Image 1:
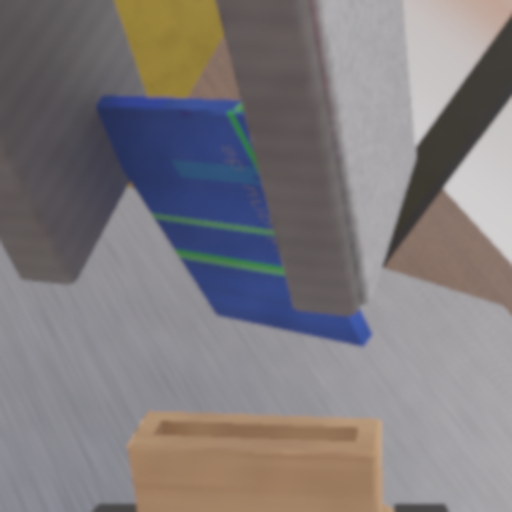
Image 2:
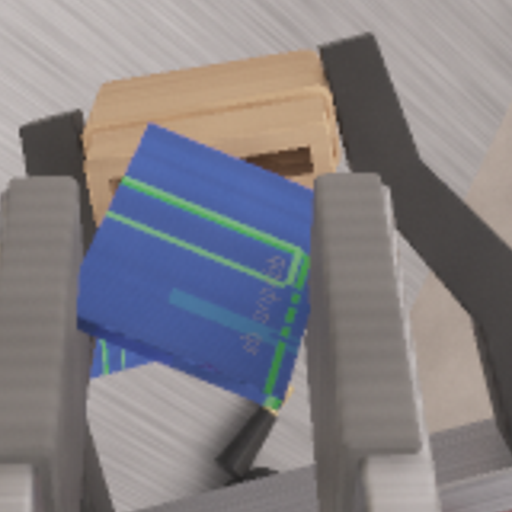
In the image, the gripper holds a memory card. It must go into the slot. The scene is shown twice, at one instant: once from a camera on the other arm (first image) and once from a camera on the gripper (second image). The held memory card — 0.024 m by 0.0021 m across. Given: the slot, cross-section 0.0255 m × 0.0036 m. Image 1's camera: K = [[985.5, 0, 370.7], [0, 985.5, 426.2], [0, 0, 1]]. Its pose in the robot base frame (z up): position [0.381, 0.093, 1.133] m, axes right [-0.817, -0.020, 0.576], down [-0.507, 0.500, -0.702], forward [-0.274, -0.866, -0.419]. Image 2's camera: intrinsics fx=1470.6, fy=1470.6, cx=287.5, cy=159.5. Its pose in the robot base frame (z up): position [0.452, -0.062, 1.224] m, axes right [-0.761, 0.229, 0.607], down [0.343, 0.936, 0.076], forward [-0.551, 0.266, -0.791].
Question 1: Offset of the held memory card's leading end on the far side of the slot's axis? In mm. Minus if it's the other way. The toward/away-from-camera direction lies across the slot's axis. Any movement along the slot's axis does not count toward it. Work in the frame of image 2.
-4.7
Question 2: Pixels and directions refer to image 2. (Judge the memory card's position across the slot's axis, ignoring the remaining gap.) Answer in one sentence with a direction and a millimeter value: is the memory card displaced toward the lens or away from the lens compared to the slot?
It is displaced 4.7 mm toward the lens.
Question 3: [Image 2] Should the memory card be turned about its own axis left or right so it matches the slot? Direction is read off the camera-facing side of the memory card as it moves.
Left
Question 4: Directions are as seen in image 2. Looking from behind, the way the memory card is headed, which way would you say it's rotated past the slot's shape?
Clockwise.
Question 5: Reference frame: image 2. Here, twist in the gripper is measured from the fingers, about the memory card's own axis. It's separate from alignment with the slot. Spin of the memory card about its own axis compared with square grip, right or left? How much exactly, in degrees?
18 deg right
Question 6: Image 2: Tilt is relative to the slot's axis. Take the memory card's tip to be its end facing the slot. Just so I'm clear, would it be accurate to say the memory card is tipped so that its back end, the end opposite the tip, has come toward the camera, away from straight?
No
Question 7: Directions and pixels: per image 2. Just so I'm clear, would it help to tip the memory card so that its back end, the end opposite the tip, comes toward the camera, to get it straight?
Yes
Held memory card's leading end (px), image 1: (291, 325)
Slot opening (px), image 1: (256, 431)
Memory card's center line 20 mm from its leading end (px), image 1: (217, 197)
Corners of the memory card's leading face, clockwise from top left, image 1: (226, 305), (373, 335), (364, 348), (217, 316)
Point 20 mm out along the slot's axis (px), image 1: (243, 281)
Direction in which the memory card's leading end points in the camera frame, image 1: [0.34, 0.62, 0.71]
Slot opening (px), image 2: (211, 176)
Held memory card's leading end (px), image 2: (243, 167)
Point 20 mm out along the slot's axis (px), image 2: (210, 224)
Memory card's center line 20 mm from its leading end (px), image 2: (200, 281)
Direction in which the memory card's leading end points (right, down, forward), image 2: [0.20, -0.60, 0.77]
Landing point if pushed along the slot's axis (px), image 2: (241, 139)
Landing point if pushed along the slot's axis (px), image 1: (296, 416)
